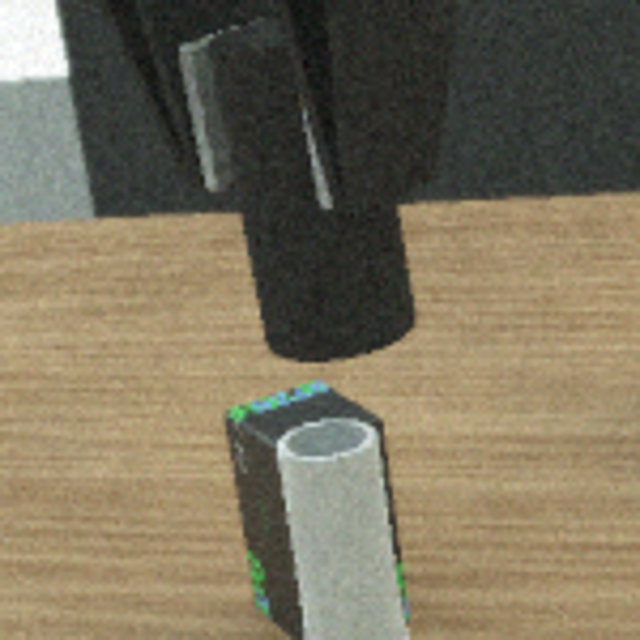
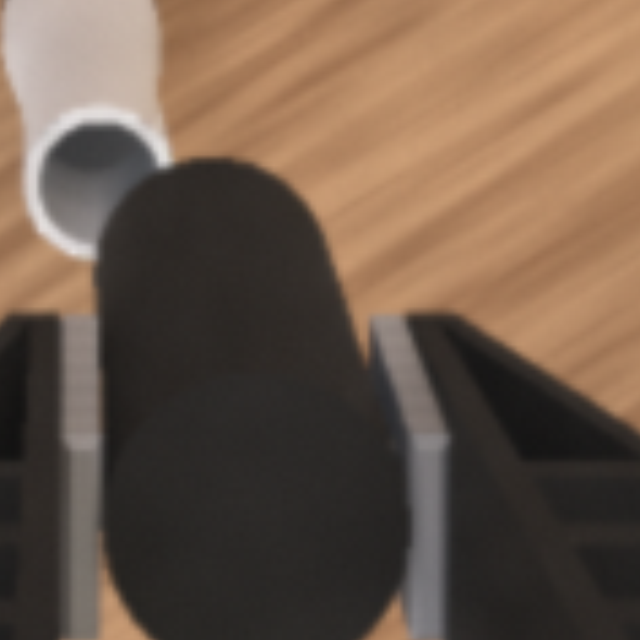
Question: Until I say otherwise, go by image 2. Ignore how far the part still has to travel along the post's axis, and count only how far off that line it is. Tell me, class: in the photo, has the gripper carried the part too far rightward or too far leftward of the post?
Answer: It has carried it too far rightward.

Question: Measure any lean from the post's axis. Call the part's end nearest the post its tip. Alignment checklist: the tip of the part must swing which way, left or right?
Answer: left

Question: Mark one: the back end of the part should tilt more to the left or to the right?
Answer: right

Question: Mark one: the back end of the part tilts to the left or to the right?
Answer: left

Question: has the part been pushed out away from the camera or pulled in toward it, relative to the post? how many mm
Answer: pushed out away from the camera, 2.6 mm

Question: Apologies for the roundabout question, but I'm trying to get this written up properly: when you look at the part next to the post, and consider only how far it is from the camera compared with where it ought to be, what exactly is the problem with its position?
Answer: It's too far from the camera

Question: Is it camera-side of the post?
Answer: No.
